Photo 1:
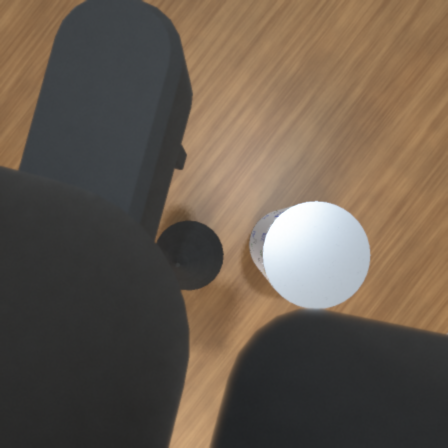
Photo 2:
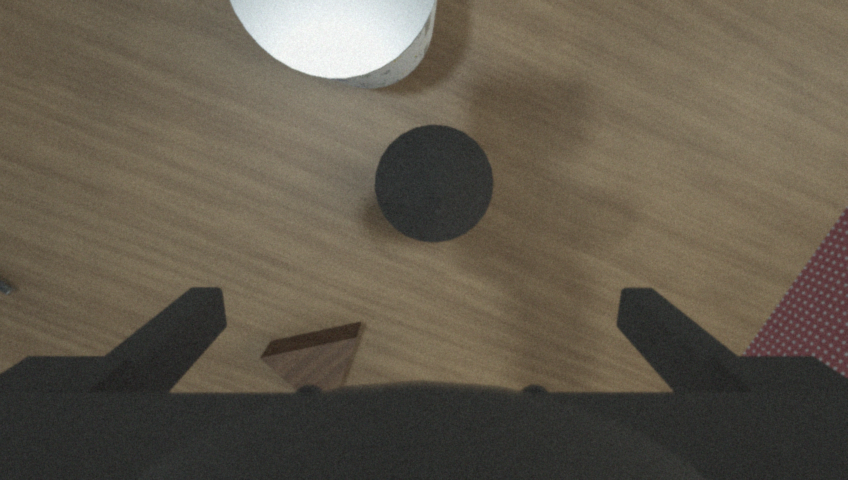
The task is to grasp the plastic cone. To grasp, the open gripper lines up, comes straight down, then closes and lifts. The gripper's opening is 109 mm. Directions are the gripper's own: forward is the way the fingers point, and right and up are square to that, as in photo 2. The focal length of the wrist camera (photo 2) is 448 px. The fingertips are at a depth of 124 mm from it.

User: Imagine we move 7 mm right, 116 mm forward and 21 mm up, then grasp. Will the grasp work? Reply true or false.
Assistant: false

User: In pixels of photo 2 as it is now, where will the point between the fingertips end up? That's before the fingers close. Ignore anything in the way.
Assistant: (436, 171)

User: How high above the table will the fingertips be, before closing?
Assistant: 50 mm

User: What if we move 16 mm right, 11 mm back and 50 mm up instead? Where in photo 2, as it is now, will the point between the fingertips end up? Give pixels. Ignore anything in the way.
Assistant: (495, 121)

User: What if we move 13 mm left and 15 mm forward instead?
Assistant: (381, 286)

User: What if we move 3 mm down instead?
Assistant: (423, 315)
